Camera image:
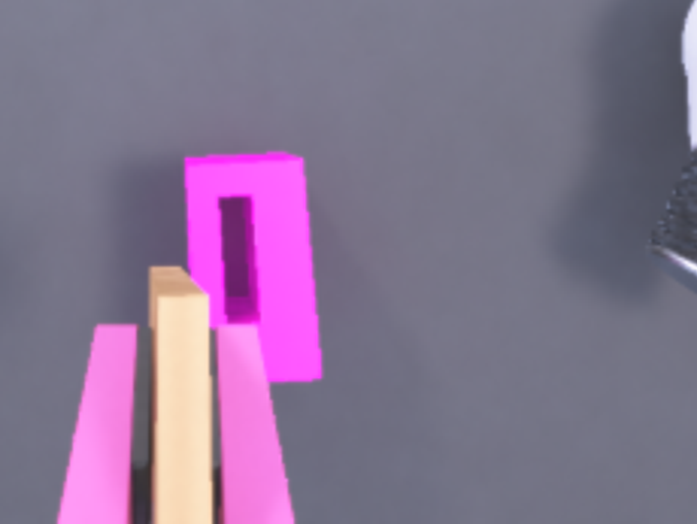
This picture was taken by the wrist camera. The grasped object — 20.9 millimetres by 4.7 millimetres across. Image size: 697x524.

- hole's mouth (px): (239,258)
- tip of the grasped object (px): (164,340)
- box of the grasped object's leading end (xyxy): [149, 266, 179, 419]
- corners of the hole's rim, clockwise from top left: (218,196), (251,195), (260,323), (225,325)
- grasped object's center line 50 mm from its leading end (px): (175,391)
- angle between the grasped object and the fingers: 46 degrees

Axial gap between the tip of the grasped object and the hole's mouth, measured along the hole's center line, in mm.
Unclear when looking along the axis: probably 30 to 51 mm. A look from the side would help.
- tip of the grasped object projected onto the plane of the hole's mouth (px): (167,296)
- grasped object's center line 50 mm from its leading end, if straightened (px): (157,449)

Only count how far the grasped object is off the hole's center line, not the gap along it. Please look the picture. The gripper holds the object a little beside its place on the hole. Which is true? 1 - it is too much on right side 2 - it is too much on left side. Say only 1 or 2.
2

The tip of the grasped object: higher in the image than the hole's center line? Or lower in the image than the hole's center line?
lower

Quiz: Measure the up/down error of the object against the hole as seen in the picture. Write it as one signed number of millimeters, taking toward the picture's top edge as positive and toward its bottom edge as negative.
-6.7 mm

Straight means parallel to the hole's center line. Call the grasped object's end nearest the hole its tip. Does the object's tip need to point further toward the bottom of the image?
No
